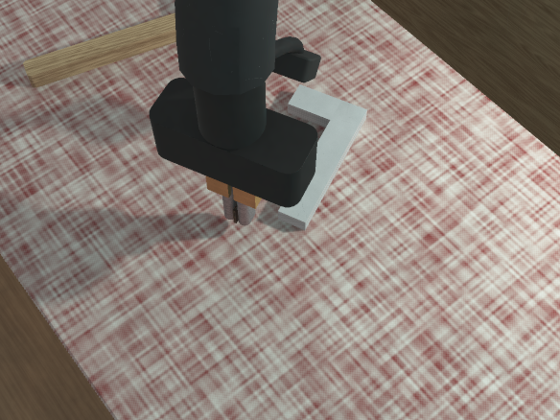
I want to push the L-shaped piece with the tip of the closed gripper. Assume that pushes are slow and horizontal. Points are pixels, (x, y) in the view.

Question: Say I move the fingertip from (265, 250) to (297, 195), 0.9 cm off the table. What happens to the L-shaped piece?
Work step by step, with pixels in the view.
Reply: In the view, it goes mostly up.
The center of mass is at (321, 148).
The push's line passes through the center of mass.
Pushing up, through the center of mass, slides it with almost no turn.
Answer: It slides along with almost no turn.
